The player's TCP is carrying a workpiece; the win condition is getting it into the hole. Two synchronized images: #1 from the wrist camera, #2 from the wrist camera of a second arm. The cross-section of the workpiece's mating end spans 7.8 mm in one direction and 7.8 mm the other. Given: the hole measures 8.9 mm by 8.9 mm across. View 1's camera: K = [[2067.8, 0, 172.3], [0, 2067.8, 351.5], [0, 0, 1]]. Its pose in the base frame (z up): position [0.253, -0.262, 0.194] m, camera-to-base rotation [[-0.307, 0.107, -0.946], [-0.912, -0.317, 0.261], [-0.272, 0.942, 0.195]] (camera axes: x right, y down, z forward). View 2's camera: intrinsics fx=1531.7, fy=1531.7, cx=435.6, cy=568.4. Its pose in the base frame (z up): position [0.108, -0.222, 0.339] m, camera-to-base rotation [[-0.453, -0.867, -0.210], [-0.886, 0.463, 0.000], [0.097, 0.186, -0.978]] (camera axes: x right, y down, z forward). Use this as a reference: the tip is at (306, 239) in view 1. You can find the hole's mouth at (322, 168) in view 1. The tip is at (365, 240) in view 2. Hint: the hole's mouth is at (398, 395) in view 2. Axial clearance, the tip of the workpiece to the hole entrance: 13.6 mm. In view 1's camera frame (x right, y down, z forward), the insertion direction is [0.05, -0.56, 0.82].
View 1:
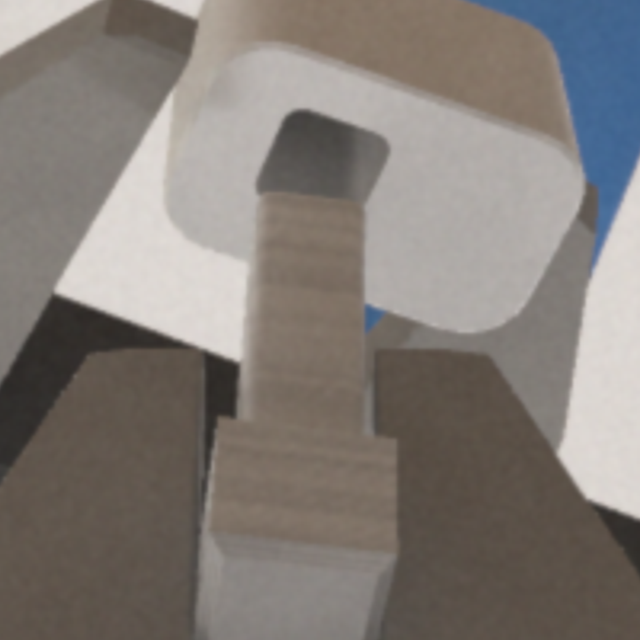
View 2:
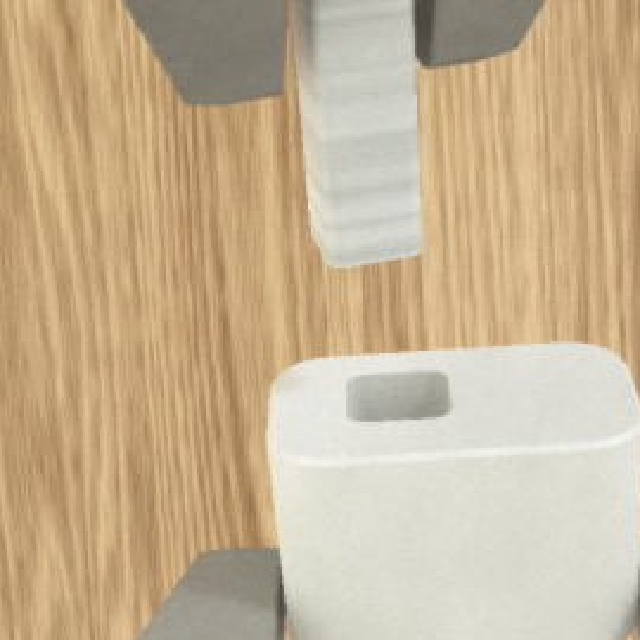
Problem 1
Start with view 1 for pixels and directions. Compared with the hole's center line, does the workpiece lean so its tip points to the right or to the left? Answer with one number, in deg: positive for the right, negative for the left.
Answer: 2

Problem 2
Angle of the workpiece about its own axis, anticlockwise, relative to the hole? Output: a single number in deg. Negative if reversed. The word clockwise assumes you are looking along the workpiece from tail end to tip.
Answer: 14

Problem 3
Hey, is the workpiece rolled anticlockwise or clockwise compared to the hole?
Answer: Anticlockwise

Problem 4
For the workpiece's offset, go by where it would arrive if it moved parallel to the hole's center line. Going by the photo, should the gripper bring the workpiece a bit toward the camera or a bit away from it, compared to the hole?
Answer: A bit away from the camera, 2 mm.

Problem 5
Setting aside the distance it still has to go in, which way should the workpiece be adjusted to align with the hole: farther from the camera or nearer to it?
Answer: Farther

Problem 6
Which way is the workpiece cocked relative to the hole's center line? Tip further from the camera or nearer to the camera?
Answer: Nearer

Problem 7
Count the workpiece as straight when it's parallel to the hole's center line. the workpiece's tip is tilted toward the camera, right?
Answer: yes

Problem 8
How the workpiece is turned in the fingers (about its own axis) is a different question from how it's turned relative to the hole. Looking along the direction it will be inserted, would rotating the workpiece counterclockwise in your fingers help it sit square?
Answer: Yes
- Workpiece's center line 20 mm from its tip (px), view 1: (298, 425)
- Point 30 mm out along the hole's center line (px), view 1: (325, 390)
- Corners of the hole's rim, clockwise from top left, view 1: (290, 102), (397, 140), (352, 231), (248, 196)
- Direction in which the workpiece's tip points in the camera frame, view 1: [0.08, -0.64, 0.76]
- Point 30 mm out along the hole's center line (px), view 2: (375, 35)
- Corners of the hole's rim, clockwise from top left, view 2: (345, 375), (446, 369), (453, 416), (346, 423)
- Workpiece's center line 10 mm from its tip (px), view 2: (358, 122)
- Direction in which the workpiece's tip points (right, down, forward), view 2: [0.03, 0.77, 0.64]
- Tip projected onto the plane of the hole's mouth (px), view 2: (376, 390)
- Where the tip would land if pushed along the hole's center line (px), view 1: (305, 148)
